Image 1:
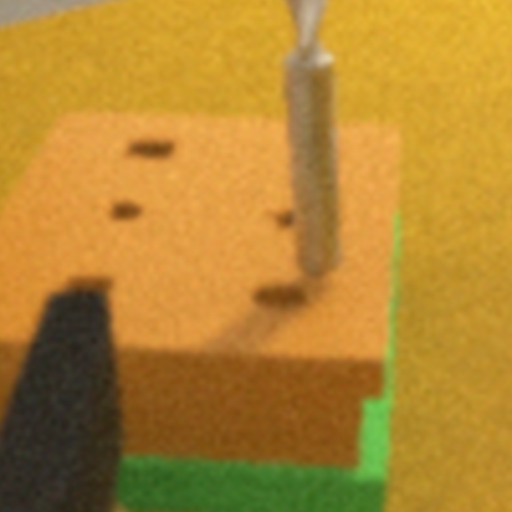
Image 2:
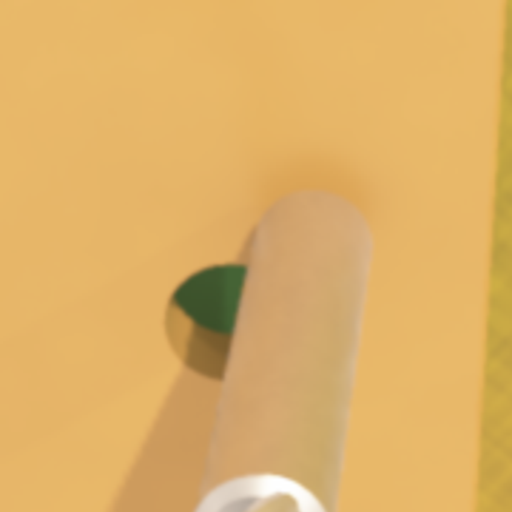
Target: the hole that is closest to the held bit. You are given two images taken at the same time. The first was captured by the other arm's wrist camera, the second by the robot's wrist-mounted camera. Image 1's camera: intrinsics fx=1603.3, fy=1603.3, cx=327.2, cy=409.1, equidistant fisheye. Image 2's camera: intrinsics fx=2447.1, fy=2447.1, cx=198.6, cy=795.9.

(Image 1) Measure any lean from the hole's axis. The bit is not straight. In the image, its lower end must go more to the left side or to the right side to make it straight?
left

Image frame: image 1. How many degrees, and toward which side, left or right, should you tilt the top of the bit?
4 degrees, right

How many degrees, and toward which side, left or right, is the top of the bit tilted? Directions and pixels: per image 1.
4 degrees, left

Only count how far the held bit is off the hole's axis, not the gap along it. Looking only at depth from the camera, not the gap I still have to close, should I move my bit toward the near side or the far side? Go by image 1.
Toward the near side.

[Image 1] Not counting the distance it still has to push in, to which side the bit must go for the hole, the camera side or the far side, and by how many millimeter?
To the camera side, 8 mm.

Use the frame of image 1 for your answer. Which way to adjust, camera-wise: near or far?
Near.

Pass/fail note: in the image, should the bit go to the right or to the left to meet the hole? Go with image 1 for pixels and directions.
To the left
